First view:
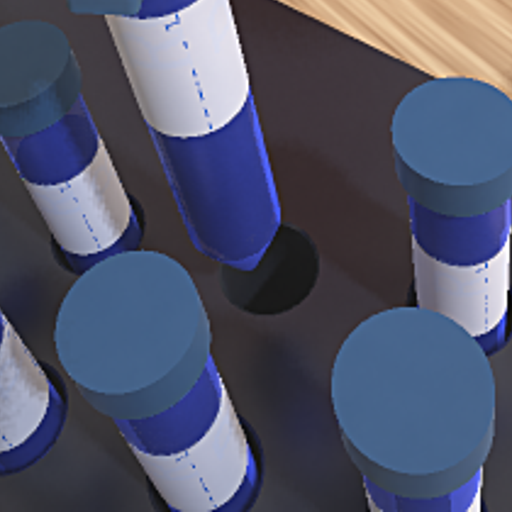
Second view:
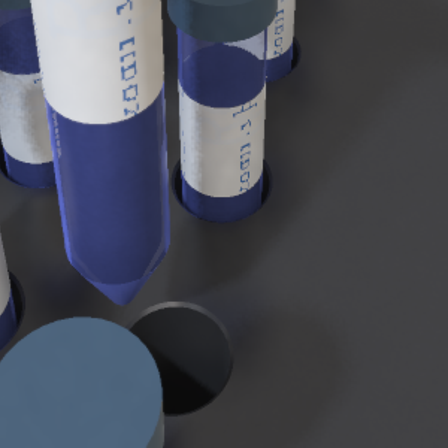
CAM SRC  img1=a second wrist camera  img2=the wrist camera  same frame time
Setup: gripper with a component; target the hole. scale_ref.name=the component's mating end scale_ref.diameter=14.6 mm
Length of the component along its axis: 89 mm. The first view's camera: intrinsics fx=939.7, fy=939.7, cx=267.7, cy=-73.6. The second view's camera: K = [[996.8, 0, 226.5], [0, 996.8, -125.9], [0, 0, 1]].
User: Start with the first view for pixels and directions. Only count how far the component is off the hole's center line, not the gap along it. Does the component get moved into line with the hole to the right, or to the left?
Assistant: right
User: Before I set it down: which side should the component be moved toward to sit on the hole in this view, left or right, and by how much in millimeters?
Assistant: Right, 3 millimeters
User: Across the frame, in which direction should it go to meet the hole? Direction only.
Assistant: right
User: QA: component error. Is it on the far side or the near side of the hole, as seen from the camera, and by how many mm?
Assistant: Near side, 6 mm
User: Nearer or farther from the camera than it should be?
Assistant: nearer
